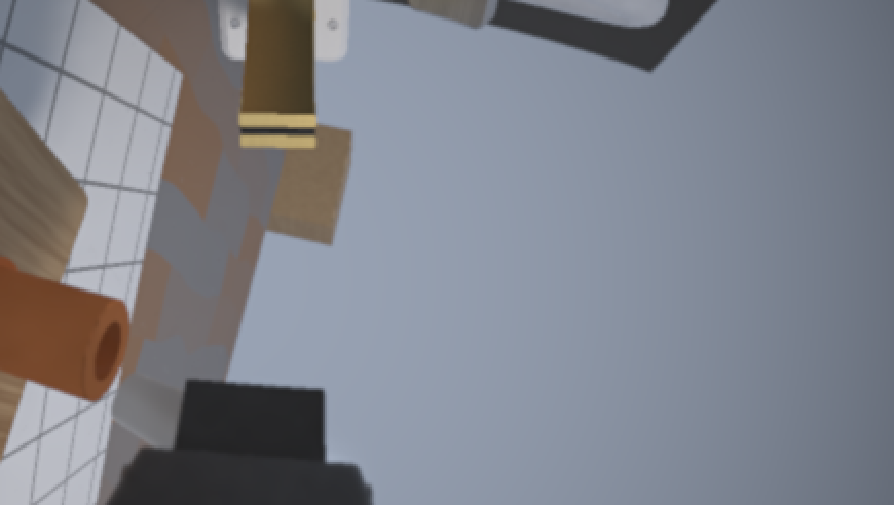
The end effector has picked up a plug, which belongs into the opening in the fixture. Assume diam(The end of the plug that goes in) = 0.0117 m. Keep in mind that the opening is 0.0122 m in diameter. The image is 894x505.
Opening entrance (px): [108, 351]
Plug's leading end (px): [126, 396]
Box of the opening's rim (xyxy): [94, 321, 121, 381]
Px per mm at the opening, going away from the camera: 1.8
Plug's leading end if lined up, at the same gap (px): [149, 364]
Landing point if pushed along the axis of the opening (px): [82, 382]

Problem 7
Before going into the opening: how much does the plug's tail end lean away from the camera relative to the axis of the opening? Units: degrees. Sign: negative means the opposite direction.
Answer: -6.4

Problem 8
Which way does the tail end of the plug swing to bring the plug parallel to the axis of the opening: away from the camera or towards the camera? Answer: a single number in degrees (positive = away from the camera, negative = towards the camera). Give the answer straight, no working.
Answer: 6.4

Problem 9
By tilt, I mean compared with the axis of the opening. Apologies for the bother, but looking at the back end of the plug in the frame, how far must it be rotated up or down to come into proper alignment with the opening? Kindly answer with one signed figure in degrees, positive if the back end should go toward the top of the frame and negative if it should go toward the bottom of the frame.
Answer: +9.3°

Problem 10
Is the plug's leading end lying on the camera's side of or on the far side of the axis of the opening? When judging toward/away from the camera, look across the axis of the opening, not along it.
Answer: Camera's side

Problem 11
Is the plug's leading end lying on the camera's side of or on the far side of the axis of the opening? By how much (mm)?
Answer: Camera's side, 8.0 mm
